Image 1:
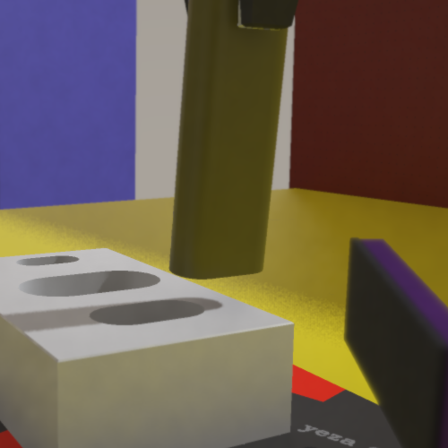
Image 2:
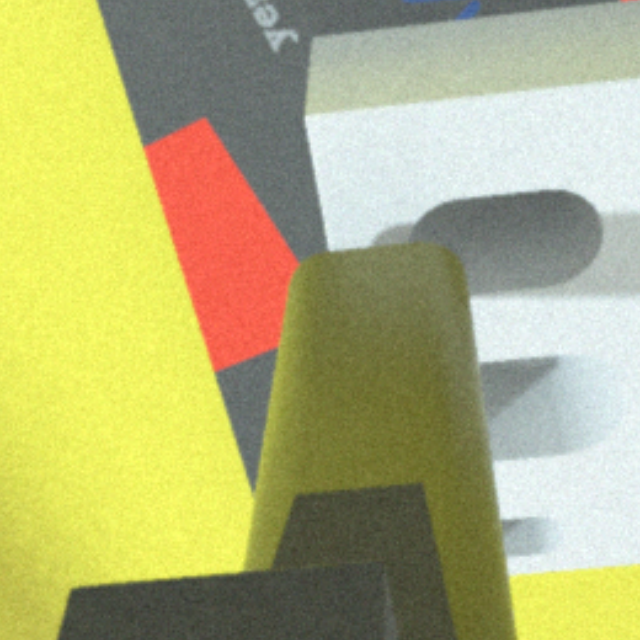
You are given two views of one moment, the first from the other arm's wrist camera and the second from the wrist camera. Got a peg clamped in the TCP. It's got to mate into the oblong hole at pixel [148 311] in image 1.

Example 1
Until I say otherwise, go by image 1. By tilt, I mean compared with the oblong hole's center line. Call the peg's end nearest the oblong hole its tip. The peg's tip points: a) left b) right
a

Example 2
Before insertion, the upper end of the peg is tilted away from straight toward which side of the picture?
Right

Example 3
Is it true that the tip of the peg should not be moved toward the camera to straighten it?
No

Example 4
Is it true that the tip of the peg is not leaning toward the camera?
Yes

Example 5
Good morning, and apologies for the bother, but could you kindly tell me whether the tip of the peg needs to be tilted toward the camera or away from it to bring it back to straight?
Toward

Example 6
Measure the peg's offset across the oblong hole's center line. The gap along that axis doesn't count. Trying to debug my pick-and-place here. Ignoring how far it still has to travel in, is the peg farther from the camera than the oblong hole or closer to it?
Farther

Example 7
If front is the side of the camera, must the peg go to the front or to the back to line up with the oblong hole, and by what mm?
To the front, 11.8 mm.

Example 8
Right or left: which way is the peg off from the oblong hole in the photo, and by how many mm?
Right, 21.6 mm

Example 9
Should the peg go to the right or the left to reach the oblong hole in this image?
The left

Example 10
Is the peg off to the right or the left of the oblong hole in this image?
The right
